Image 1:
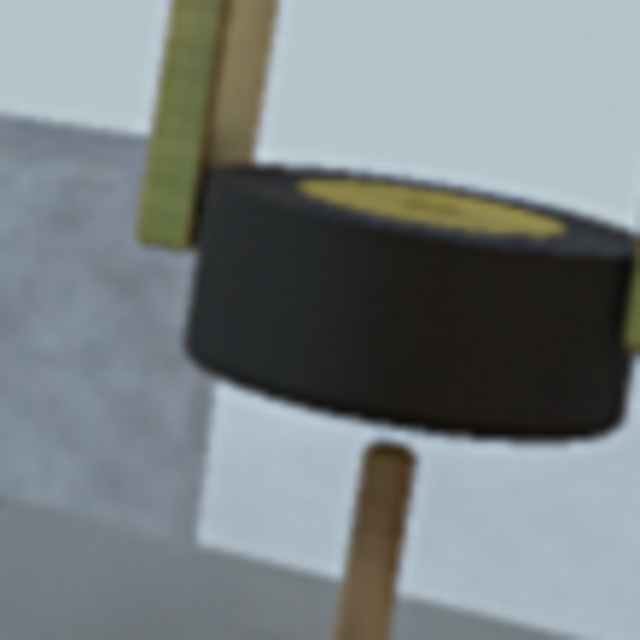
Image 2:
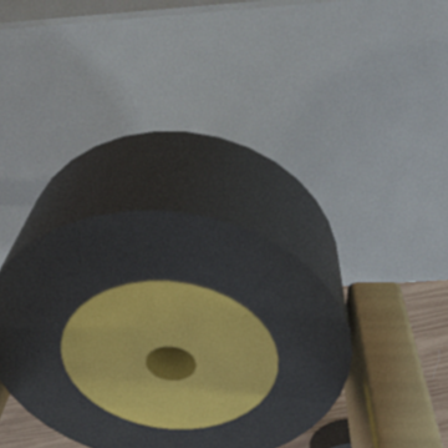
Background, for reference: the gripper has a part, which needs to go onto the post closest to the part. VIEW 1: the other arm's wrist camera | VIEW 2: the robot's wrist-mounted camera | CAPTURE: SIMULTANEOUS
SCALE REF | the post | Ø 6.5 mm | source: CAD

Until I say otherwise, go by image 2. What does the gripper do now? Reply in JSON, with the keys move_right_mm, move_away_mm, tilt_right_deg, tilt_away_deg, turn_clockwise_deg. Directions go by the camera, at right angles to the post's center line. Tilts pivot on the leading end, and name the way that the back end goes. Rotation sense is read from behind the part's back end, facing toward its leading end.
{"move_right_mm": 0.0, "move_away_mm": 0.0, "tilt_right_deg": 0, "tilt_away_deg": 0, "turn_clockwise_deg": 0}
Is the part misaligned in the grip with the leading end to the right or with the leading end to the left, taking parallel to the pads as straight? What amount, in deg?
0°
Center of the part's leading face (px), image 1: [401, 385]
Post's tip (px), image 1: [392, 444]
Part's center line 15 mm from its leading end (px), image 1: [422, 256]
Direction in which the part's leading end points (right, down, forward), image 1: [-0.16, 0.99, 0.07]
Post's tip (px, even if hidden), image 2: [189, 246]
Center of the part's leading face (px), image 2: [185, 271]
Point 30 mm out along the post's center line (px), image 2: [169, 375]
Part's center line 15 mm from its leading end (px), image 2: [175, 334]
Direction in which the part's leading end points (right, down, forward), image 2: [0.00, -0.66, 0.75]
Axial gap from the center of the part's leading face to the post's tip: 7 mm
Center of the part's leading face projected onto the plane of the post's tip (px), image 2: [189, 246]
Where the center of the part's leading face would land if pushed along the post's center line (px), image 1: [392, 444]
